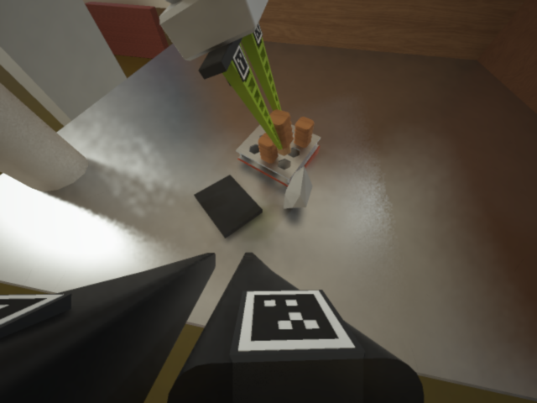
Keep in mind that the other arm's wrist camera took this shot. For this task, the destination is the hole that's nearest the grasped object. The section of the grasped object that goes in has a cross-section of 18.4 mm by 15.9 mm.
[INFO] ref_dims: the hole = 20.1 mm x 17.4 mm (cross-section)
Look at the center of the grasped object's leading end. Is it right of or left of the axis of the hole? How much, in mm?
0 mm

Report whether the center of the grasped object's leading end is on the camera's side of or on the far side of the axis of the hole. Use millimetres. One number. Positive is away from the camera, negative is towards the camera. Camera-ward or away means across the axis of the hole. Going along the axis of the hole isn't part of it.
0

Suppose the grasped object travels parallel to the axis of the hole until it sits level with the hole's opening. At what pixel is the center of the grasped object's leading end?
(284, 164)

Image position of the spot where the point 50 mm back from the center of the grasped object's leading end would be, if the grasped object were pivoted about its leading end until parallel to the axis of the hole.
(284, 118)

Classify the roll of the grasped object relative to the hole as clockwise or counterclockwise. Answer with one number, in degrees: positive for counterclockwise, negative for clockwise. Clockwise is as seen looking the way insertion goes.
0

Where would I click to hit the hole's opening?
(284, 164)

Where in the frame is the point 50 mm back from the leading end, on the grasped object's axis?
(277, 118)

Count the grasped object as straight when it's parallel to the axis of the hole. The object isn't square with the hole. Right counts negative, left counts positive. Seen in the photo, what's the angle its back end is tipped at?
8°

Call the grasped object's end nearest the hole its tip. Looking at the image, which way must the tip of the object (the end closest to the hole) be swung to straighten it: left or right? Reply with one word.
left

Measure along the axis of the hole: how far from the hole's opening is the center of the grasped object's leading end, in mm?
28 mm

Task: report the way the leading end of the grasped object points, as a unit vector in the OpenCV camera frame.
[0.22, 0.44, 0.87]

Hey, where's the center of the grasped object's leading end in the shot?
(284, 150)

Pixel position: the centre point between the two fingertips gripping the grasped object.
(282, 139)
